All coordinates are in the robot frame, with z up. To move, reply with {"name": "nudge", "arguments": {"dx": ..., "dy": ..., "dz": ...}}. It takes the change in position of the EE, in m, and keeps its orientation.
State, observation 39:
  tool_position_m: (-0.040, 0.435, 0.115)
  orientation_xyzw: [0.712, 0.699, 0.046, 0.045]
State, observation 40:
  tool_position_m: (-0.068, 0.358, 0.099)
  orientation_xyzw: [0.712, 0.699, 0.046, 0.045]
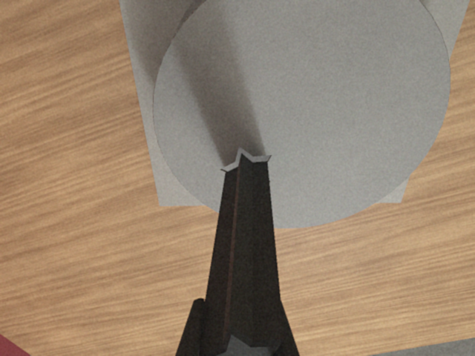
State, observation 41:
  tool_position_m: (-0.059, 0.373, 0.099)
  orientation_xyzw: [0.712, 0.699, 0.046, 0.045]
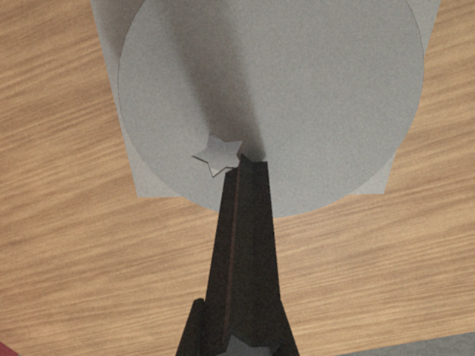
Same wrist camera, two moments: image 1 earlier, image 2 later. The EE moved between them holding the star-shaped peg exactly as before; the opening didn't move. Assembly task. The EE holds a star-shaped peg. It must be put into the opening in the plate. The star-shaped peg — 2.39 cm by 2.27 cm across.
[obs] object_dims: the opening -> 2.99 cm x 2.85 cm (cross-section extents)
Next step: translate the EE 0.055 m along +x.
{"name": "nudge", "arguments": {"dx": 0.055, "dy": 0.000, "dz": 0.000}}

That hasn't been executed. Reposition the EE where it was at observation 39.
{"name": "nudge", "arguments": {"dx": 0.019, "dy": 0.062, "dz": 0.016}}
